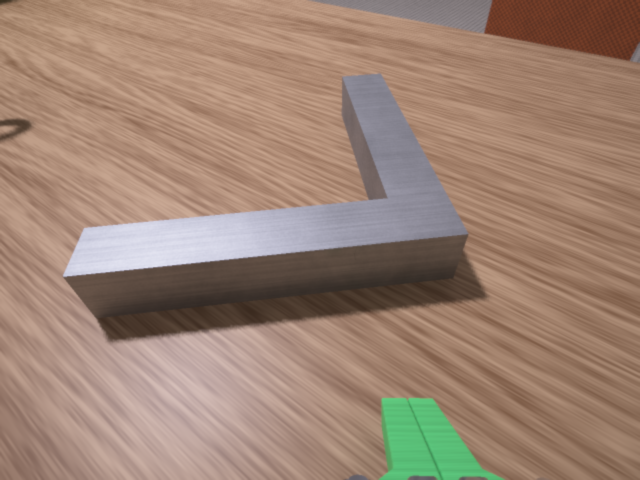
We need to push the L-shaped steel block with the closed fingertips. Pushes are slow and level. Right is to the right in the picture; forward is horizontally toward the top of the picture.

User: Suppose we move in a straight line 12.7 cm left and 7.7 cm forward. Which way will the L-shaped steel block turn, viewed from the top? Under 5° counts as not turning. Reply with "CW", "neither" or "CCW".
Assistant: CW
